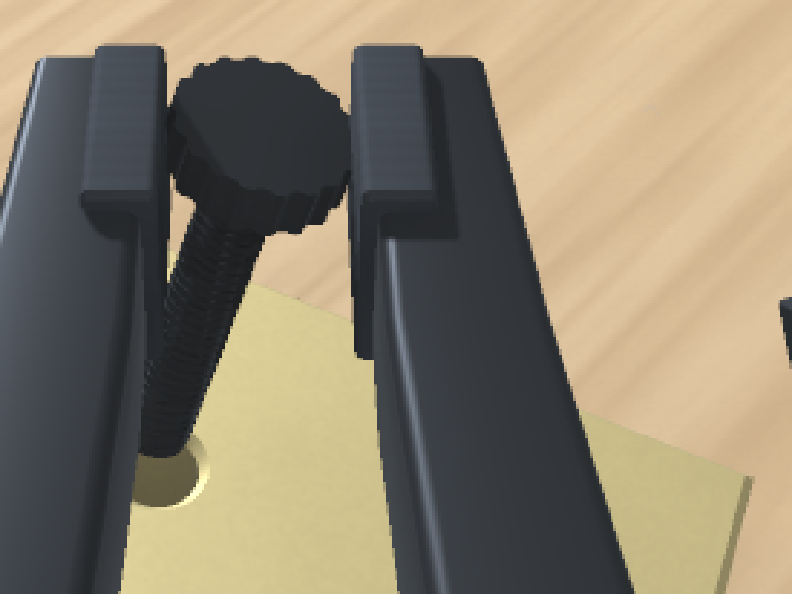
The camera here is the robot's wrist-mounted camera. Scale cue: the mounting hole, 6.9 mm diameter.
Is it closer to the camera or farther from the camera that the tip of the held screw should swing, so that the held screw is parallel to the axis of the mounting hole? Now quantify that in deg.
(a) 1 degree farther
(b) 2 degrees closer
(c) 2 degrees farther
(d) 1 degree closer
c

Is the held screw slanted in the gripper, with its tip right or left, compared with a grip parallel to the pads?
left

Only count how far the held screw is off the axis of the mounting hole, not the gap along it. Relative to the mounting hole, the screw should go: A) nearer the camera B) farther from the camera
B

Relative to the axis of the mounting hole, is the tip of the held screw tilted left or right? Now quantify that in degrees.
left, 11 degrees

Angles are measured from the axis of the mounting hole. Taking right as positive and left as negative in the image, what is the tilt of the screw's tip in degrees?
-11°

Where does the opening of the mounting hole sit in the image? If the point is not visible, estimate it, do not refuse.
(158, 465)

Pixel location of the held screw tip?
(154, 429)

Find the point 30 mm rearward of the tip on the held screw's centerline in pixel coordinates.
(249, 170)

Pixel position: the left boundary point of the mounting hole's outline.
(117, 463)

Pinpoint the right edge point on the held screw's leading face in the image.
(188, 436)

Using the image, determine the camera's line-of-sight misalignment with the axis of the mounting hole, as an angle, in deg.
36 degrees

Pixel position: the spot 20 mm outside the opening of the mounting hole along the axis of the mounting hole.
(169, 307)

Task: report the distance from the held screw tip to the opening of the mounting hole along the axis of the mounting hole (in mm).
6.7 mm

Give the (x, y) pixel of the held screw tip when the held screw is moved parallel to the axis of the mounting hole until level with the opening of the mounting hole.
(150, 480)

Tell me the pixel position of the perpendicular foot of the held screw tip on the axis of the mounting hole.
(162, 414)

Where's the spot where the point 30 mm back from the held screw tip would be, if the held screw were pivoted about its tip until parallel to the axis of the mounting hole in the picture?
(171, 171)
